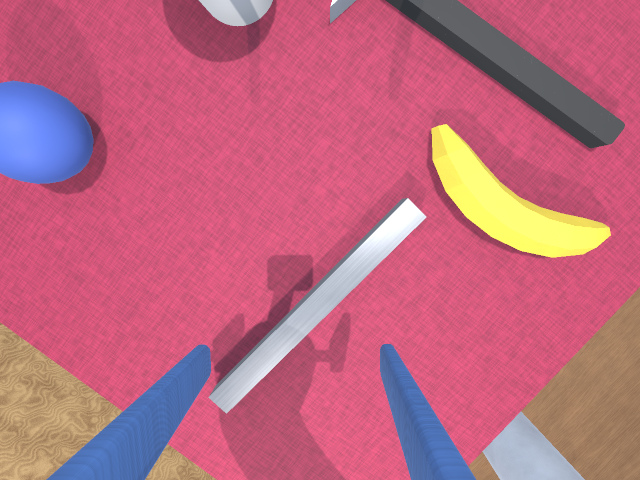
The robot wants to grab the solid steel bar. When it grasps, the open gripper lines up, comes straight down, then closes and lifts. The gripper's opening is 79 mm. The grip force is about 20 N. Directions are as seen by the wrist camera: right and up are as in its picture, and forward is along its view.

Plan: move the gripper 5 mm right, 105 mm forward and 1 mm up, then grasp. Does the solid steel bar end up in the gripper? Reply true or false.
false

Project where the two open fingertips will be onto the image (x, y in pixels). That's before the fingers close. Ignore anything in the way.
(262, 308) and (361, 307)

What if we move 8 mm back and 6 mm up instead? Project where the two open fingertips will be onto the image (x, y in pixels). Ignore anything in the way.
(203, 353) and (382, 353)

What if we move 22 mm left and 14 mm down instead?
(162, 389) and (331, 389)
